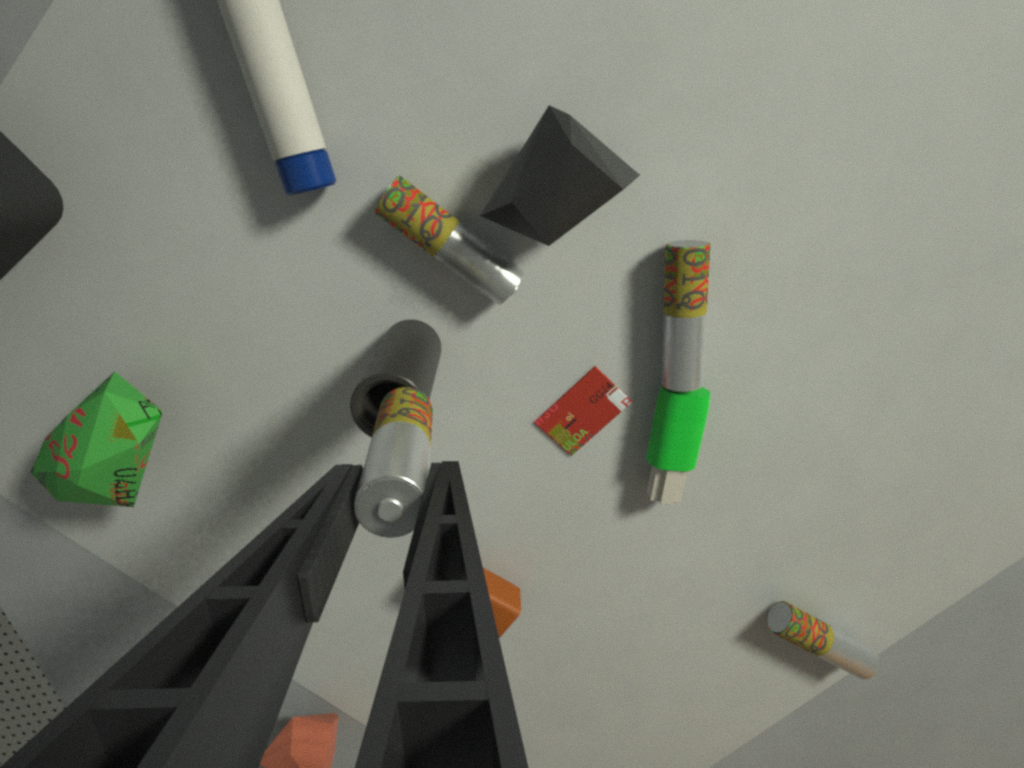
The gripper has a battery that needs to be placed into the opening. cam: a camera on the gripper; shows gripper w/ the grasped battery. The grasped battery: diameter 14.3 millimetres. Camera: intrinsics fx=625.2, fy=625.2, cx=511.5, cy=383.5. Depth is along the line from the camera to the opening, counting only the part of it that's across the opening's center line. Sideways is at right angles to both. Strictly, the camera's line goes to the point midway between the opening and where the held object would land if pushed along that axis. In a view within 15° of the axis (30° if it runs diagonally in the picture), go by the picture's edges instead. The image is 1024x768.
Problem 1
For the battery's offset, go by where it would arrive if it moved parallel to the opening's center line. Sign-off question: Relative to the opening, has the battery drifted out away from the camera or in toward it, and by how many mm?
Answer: In toward the camera, 2.5 mm
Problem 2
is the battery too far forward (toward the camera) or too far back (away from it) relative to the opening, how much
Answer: too far forward, 2.5 mm
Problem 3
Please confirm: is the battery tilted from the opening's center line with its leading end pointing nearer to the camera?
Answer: no
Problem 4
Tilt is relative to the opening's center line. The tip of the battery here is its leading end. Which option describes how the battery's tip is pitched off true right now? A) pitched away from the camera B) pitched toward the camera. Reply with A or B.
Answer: A
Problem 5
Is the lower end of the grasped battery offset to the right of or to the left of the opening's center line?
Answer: right
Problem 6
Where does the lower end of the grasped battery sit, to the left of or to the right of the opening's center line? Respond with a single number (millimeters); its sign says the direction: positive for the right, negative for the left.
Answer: +4.9
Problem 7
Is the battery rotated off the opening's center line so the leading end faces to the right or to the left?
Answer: left
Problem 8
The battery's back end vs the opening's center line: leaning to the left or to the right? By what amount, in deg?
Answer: right, 3.1°
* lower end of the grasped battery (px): [406, 411]
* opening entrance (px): [388, 409]
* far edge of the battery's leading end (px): [398, 434]
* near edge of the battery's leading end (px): [414, 388]
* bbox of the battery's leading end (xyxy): [380, 386, 432, 435]
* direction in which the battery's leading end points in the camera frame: [-0.09, -0.34, 0.94]
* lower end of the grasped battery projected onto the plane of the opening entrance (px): [407, 407]
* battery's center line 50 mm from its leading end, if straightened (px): [373, 514]
